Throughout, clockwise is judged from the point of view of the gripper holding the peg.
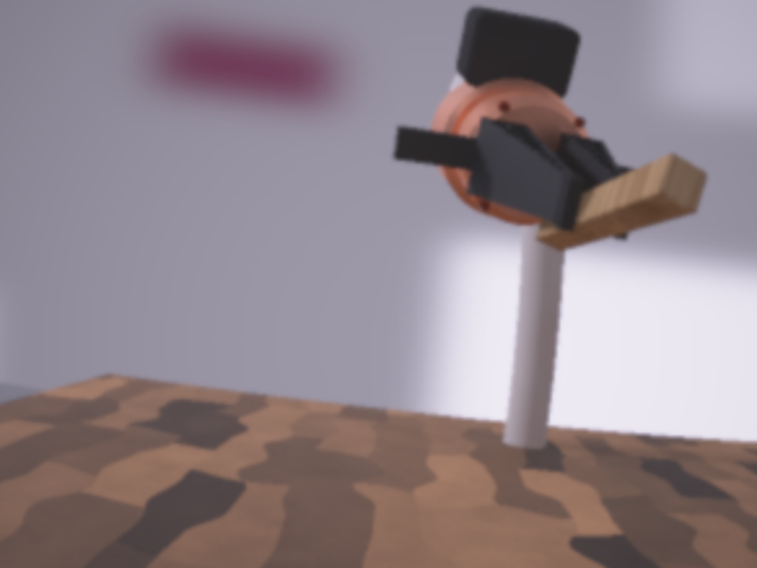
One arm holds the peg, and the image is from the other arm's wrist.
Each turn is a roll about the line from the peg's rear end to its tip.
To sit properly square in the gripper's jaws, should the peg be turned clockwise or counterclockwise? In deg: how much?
Clockwise, 16.3 degrees
